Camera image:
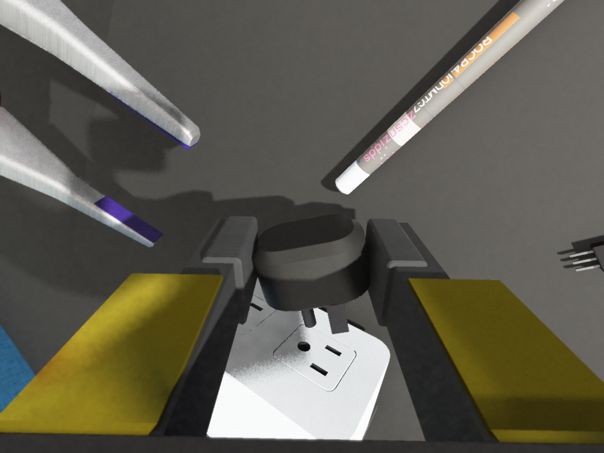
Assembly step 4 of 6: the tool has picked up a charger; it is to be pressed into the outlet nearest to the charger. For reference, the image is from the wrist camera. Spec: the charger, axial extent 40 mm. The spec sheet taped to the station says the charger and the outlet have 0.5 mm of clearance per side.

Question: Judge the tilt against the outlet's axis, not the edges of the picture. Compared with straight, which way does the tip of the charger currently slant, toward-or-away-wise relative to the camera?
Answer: Away from the camera
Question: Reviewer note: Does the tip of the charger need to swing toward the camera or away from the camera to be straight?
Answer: The tip needs to swing 7° toward the camera.
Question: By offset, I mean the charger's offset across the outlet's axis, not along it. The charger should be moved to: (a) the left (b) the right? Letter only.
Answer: a
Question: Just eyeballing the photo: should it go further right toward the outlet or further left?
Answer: It should go further left.
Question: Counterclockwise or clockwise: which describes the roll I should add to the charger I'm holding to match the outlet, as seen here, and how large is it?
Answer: Clockwise, 32°.
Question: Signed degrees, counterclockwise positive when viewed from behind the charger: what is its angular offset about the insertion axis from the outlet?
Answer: +32
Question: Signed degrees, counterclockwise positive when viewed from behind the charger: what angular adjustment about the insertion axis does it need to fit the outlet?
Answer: -32
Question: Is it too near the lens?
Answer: Yes
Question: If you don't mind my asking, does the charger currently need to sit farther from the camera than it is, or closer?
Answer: farther
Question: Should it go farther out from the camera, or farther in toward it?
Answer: Farther out from the camera, 3 mm.
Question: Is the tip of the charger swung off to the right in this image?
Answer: Yes.
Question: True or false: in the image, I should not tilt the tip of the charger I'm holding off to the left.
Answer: False
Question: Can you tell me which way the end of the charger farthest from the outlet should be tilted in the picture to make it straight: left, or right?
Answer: Right
